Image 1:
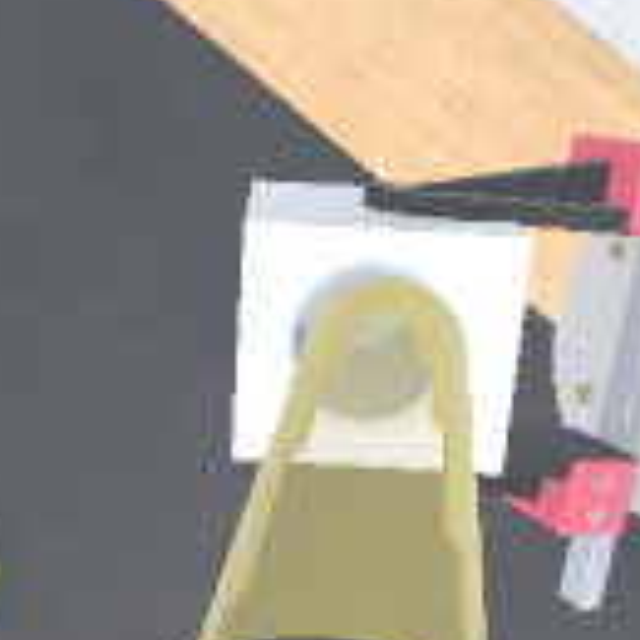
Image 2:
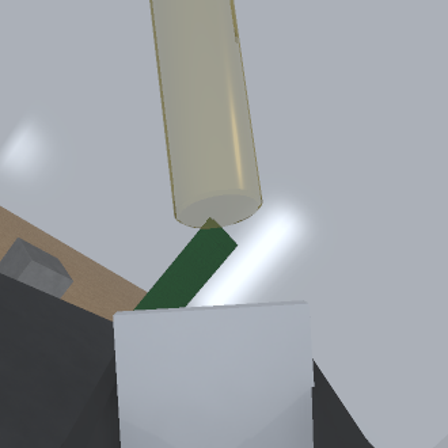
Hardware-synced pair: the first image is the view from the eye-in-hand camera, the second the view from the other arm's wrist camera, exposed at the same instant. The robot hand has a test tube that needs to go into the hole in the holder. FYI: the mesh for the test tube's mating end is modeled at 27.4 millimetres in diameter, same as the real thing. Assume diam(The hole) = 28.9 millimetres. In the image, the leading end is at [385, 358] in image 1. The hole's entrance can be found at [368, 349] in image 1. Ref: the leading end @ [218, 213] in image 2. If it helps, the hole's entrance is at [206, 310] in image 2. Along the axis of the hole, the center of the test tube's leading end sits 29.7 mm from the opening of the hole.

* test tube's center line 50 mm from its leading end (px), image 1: [369, 465]
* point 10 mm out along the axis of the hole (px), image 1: [371, 362]
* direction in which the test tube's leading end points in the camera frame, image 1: [0.15, -0.43, 0.89]
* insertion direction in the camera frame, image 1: [0.05, -0.40, 0.92]
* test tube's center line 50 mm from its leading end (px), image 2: [199, 66]
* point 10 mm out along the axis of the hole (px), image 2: [204, 278]
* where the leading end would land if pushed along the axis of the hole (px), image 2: [224, 309]
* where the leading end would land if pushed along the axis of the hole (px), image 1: [374, 320]
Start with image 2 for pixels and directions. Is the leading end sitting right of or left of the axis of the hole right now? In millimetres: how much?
right, 5.6 mm
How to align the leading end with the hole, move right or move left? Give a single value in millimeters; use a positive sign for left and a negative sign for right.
5.6
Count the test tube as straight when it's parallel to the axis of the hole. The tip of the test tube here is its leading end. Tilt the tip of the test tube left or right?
Left
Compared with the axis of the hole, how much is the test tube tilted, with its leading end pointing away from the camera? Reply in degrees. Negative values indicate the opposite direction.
-6
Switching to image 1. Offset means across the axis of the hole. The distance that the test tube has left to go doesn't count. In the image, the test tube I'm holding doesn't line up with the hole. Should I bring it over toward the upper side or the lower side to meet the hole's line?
lower
